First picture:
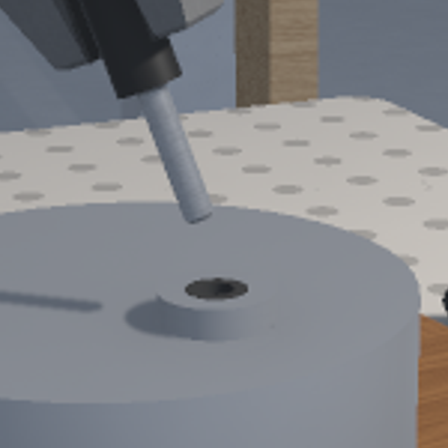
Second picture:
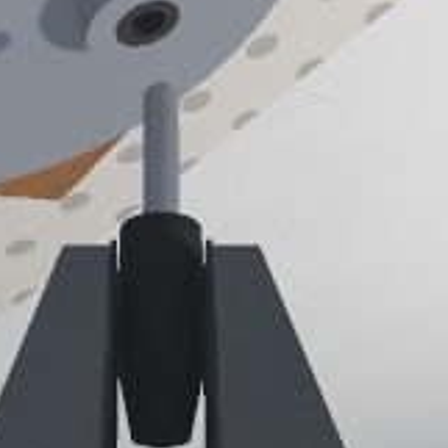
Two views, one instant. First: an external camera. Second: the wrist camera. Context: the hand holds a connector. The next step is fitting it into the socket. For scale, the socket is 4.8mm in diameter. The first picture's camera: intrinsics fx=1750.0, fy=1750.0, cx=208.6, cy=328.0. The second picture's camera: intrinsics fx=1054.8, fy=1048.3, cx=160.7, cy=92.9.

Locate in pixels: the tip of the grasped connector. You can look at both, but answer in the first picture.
[201, 219]
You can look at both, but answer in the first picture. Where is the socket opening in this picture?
[216, 289]
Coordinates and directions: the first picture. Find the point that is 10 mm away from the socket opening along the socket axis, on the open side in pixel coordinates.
[215, 214]
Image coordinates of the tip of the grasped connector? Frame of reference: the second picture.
[161, 89]
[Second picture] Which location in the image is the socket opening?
[147, 23]
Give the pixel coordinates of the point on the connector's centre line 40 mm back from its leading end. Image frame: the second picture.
[161, 439]
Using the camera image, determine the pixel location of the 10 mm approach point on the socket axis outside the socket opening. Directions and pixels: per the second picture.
[177, 87]
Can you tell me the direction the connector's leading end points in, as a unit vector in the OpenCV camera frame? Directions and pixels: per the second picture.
[0.00, -0.84, 0.55]
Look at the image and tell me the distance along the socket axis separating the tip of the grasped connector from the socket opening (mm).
9 mm
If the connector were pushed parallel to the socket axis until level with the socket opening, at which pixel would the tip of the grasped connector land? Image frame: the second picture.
[133, 30]
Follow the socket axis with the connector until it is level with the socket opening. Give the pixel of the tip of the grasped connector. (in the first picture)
[202, 289]
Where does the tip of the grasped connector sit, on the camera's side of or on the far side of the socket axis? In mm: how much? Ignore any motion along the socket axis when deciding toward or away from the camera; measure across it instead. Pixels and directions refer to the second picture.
0 mm
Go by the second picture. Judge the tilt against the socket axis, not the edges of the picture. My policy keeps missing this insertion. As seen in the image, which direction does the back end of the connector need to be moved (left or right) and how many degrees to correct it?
Right, 20 degrees
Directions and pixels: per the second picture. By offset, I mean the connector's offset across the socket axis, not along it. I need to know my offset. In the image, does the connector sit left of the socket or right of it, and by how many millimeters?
Left of it, 2 mm
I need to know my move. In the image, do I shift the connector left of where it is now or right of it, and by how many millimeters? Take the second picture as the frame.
Right of it, 2 mm
